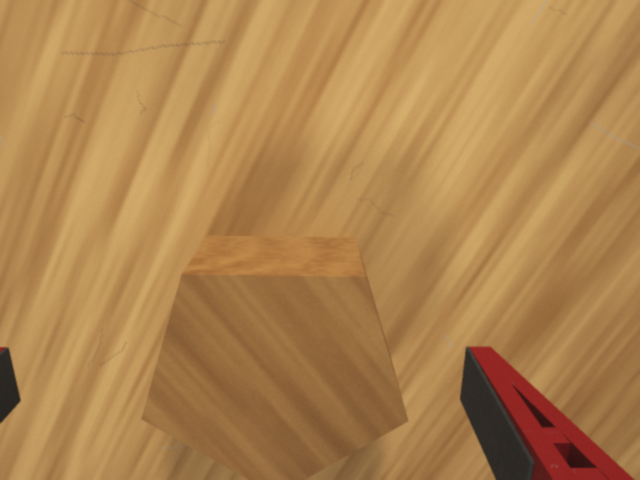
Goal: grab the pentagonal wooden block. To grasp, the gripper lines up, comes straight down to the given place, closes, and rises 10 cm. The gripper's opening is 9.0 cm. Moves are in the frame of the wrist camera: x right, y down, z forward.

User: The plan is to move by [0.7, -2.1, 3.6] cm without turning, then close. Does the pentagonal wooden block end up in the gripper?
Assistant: Yes.
